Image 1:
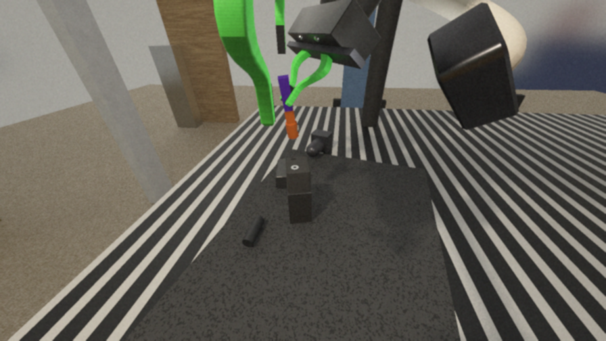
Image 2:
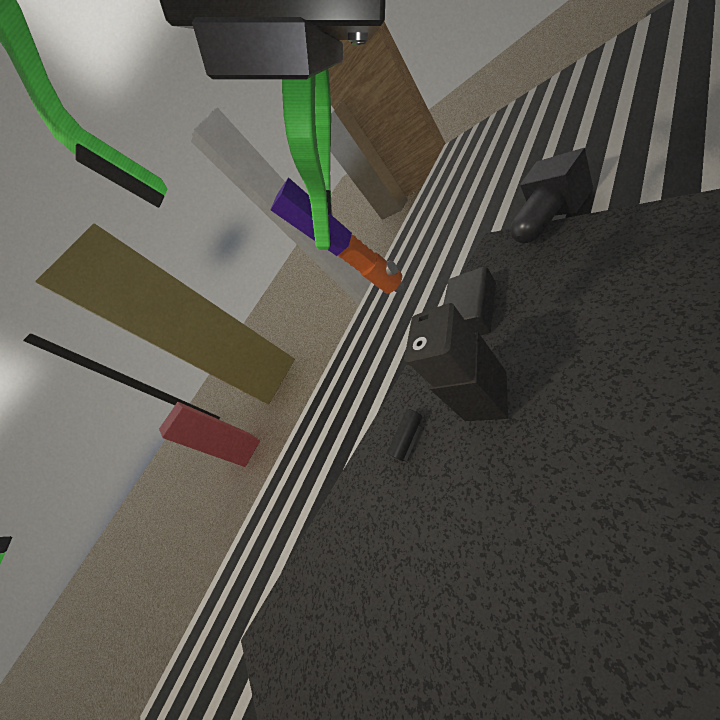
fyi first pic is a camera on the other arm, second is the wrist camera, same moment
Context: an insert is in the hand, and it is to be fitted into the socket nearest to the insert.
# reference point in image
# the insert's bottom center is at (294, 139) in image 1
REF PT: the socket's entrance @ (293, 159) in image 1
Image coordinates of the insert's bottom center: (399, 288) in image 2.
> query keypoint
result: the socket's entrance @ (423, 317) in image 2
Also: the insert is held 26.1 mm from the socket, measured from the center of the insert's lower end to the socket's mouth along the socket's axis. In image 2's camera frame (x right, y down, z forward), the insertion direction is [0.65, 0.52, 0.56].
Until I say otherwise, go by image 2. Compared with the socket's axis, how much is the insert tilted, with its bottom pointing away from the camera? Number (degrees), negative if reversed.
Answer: 3
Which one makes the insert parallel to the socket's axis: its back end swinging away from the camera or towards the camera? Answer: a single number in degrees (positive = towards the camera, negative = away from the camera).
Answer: -3
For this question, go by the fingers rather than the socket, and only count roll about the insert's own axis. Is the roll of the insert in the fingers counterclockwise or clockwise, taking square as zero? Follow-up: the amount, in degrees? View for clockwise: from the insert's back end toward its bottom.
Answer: Hard to tell from this view: probably between 41° clockwise and 0°. I'd look again from closer, or from another side.
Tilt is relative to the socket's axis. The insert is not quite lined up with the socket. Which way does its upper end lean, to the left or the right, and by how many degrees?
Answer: To the left, 9°
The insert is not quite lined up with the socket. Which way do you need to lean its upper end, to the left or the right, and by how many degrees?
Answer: To the right, 9°
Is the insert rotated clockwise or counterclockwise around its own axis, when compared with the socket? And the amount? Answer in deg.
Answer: Hard to tell from this view: somewhere between 20° clockwise and 20° counterclockwise. A closer look or another angle would help.
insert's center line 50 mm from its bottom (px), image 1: (286, 97)
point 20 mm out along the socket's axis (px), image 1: (292, 144)
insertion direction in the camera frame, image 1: [0.02, 0.83, 0.56]
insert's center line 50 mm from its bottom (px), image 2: (320, 226)
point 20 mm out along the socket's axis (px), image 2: (404, 295)
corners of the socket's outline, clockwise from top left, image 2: (419, 317), (428, 314), (428, 318), (418, 321)
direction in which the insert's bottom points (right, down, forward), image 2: [0.75, 0.38, 0.54]
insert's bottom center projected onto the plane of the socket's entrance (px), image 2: (425, 318)
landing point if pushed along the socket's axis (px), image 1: (295, 159)
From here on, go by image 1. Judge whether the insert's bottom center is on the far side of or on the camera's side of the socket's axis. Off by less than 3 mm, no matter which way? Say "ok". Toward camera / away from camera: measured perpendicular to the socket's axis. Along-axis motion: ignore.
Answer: ok
